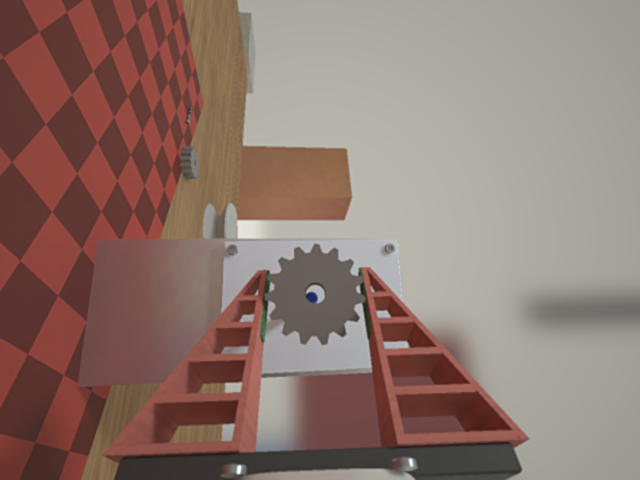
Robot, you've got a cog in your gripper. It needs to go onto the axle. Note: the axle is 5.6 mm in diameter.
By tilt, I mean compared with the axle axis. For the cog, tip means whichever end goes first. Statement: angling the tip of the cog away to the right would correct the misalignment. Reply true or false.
false

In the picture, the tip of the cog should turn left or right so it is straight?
left

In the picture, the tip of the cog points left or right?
right
